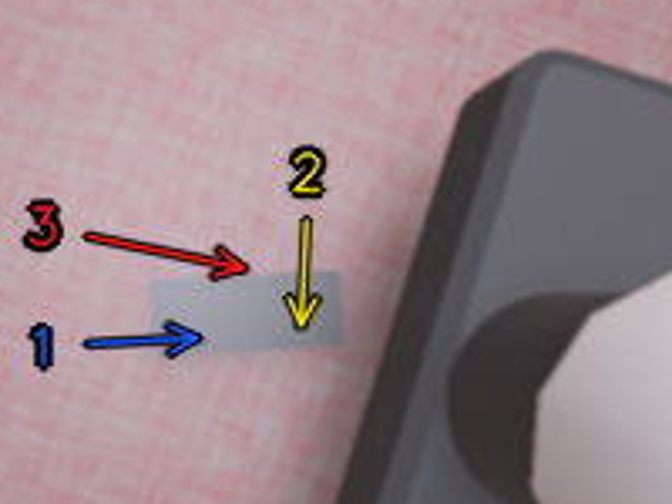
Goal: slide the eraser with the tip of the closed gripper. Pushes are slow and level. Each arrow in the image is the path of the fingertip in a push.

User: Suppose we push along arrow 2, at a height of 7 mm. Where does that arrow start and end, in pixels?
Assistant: From (306, 220) to (301, 324)

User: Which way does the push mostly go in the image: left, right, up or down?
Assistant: down

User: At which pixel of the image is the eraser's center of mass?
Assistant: (245, 312)

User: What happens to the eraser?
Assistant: It slides, and turns clockwise by about 40° (seen from above).
